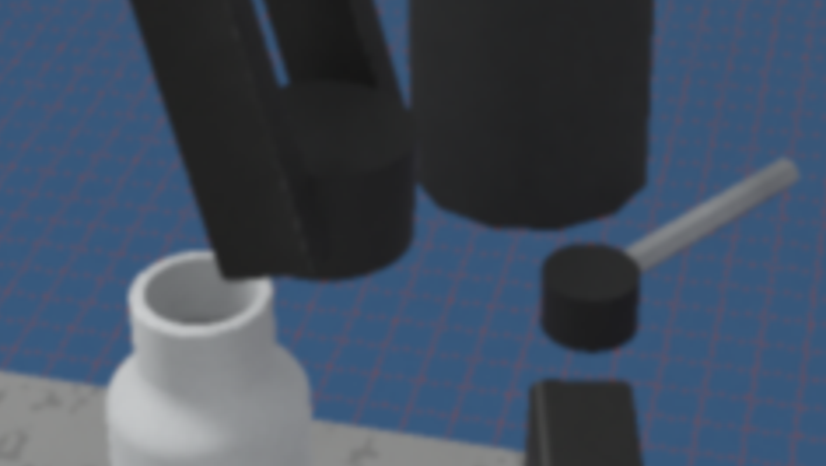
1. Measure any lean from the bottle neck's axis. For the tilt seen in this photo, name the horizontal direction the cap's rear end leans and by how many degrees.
Right, 3°

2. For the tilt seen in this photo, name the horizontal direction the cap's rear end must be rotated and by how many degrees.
Left, 3°

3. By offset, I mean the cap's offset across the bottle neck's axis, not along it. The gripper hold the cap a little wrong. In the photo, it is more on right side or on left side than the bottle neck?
Right side

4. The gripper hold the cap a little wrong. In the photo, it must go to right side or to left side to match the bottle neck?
Left side

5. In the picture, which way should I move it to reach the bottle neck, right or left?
left

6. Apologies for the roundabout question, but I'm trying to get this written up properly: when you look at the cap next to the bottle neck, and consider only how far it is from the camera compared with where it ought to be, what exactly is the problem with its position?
It's too close to the camera

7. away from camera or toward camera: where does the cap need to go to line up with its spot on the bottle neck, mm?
away from camera, 8.5 mm
